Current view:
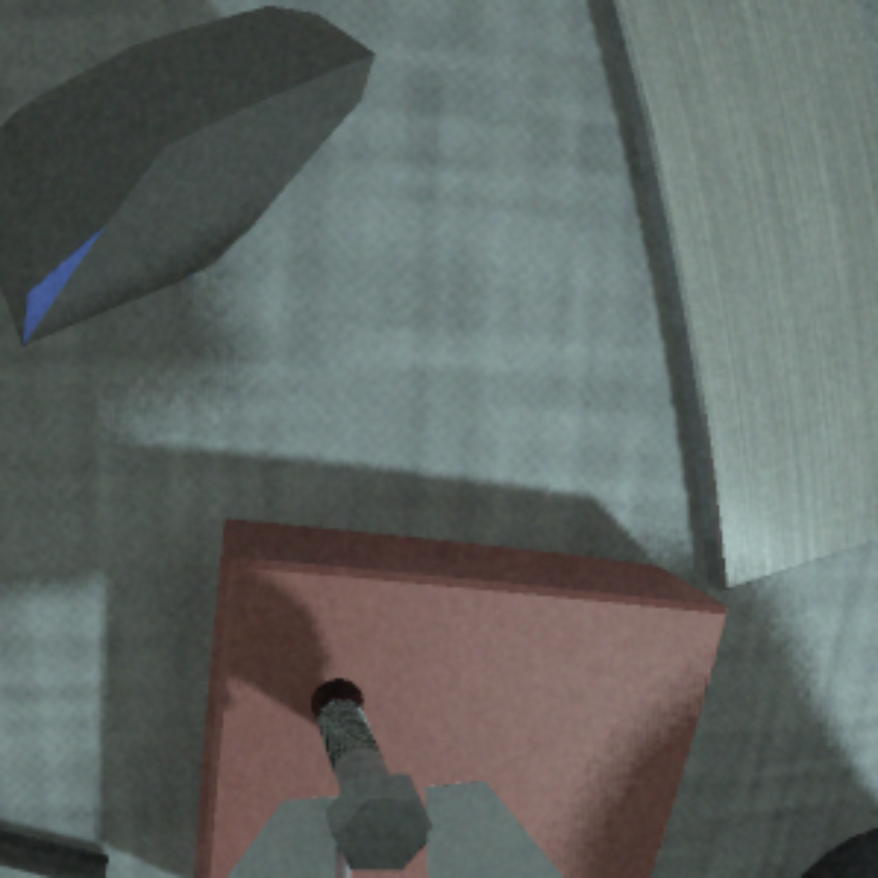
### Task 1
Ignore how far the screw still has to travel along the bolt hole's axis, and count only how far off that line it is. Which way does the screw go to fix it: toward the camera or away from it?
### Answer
Toward the camera, 1.3 mm.
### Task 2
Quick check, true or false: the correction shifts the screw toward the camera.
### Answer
True
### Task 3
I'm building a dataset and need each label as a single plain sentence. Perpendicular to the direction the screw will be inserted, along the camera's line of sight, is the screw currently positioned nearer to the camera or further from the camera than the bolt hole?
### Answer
It is positioned further from the camera.
